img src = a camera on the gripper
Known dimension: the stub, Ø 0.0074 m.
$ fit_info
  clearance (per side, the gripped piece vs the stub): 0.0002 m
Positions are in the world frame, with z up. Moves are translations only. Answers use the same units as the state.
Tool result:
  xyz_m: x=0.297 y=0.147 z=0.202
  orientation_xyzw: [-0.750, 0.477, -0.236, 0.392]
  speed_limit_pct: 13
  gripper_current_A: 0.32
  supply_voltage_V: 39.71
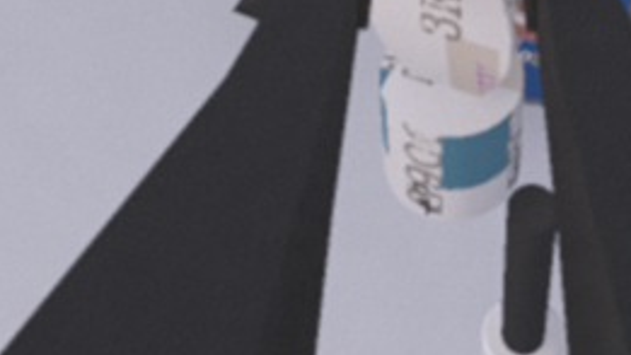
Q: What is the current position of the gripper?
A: x=0.297 y=0.147 z=0.202
